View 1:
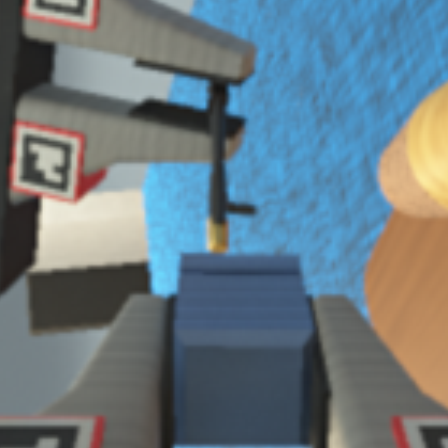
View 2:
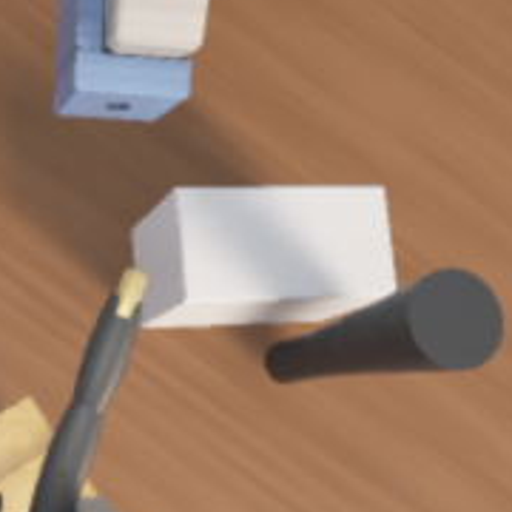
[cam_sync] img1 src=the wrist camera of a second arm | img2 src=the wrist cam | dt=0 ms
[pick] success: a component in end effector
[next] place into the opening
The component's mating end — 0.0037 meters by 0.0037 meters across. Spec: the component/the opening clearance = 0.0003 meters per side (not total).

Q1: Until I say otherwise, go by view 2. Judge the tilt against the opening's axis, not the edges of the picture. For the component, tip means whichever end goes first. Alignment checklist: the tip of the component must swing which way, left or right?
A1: left
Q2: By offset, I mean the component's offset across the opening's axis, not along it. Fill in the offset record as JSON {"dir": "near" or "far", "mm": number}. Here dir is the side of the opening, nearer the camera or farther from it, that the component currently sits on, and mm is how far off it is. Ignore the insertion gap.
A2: {"dir": "near", "mm": 2}
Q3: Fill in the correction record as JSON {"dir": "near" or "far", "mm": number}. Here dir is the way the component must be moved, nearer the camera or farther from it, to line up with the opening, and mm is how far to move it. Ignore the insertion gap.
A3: {"dir": "far", "mm": 2}
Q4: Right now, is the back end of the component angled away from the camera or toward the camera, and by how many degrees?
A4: Toward the camera, 4.9 degrees
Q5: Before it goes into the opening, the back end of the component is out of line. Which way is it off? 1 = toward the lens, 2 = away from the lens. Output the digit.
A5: 1
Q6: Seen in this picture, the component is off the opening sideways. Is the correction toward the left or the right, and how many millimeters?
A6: Toward the left, 4 mm
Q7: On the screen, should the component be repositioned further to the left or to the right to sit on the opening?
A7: It should be repositioned further to the left.
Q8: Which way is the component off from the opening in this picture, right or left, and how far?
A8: Right, 4 mm
